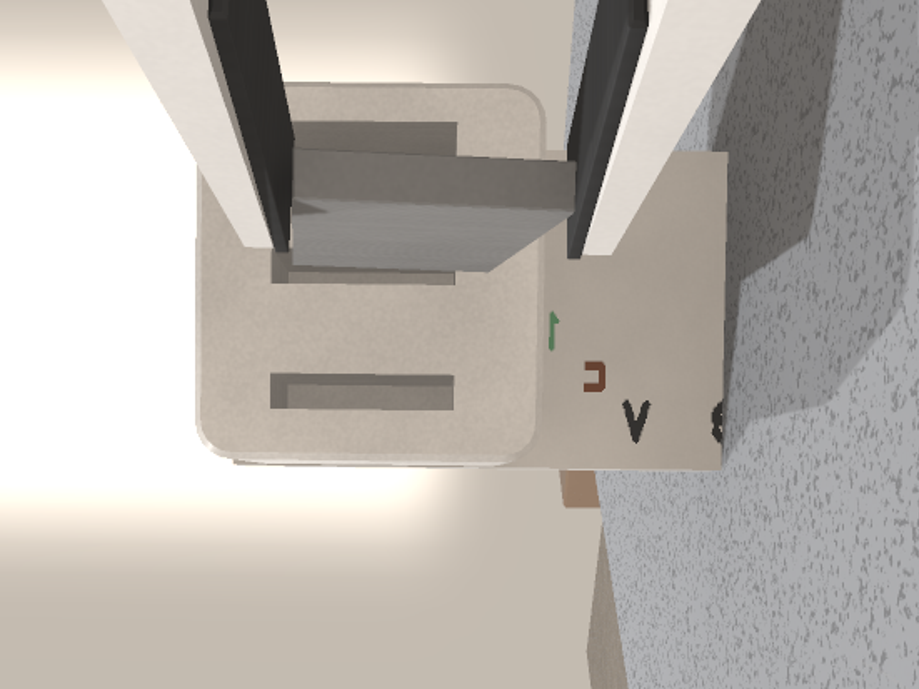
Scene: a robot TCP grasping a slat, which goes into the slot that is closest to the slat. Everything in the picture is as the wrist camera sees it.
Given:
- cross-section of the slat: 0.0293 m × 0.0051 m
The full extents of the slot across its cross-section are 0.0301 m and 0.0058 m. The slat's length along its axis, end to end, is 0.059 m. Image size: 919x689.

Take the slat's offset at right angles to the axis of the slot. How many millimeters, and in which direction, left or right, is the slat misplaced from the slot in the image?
5.2 mm, right
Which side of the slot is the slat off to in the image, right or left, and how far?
Right, 5.2 mm
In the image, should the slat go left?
Yes
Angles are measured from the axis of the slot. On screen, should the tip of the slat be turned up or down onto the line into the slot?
down
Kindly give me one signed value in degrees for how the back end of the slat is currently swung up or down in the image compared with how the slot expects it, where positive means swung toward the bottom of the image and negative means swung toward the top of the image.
+4°
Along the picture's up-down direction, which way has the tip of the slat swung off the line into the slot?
Upward
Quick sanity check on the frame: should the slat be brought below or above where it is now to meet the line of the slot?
Above
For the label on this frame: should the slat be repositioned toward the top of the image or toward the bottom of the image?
Top
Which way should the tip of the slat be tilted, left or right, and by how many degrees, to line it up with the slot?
Right, 6 degrees
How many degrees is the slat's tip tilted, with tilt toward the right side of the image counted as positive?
-6°
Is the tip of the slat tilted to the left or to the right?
The tip is tilted to the left.
